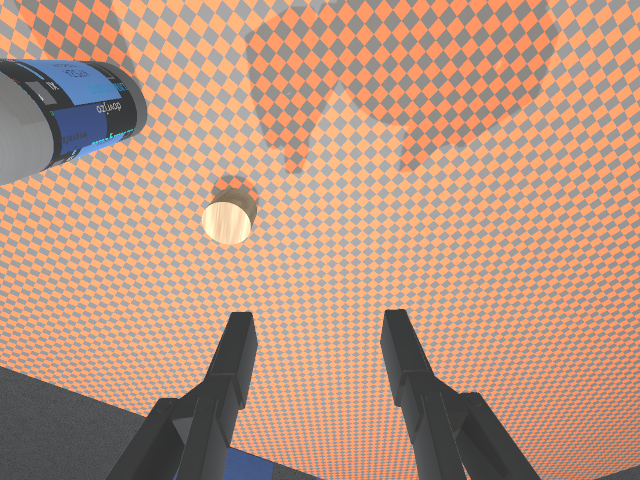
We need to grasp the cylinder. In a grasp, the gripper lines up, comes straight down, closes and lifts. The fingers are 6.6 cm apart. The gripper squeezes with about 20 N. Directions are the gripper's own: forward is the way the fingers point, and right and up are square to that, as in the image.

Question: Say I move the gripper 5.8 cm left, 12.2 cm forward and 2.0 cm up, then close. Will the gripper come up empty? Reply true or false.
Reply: true

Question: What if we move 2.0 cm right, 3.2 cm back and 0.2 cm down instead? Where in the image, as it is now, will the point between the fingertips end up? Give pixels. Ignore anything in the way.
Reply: [367, 388]

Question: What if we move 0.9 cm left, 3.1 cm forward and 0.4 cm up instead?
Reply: [303, 284]

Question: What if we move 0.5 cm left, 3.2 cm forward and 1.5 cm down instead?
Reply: [311, 305]

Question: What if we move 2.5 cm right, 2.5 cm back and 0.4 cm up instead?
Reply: [376, 364]

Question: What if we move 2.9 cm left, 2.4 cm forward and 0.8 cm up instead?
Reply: [268, 286]

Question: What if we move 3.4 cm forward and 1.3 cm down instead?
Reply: [318, 301]

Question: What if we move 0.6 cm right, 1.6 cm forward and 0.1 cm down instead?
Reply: [329, 307]

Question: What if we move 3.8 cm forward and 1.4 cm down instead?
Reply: [318, 298]
